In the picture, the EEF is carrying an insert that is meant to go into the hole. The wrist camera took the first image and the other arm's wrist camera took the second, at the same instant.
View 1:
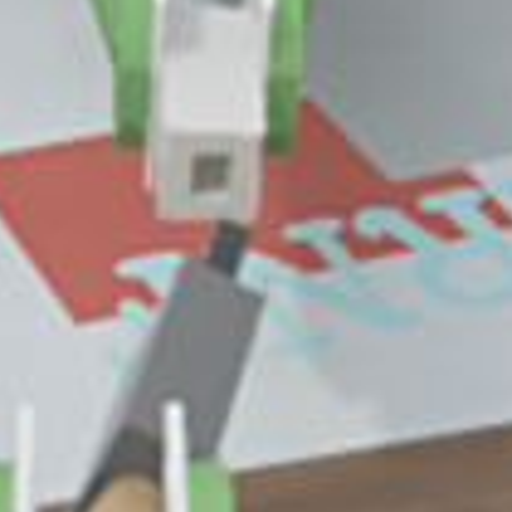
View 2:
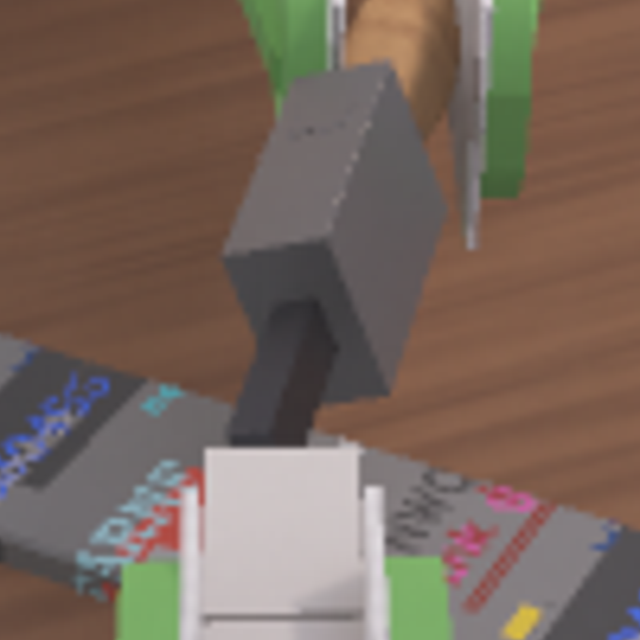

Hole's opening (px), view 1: [211, 176]
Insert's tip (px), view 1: [227, 240]
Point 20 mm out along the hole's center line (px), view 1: [217, 300]
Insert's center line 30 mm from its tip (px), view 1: [159, 435]
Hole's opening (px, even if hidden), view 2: [282, 510]
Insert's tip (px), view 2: [259, 459]
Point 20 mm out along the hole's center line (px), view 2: [279, 326]
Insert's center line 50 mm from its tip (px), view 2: [398, 68]
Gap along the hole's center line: 8 mm
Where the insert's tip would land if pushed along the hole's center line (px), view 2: [259, 535]
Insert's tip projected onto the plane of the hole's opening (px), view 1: [224, 194]
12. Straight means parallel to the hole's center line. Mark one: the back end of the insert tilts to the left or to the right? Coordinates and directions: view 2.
right
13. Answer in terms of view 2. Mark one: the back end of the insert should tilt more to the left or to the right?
left
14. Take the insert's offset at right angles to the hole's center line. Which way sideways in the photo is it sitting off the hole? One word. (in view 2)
left
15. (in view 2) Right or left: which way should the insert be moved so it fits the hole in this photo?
right
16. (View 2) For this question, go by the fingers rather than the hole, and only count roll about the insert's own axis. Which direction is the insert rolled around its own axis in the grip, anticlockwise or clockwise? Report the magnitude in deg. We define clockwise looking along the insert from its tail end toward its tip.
Clockwise, 22°
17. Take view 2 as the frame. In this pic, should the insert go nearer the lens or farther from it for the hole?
Nearer
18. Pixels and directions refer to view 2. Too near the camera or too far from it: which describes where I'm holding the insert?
Too far from it.
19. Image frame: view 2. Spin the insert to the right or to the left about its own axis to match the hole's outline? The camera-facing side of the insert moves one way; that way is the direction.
Right
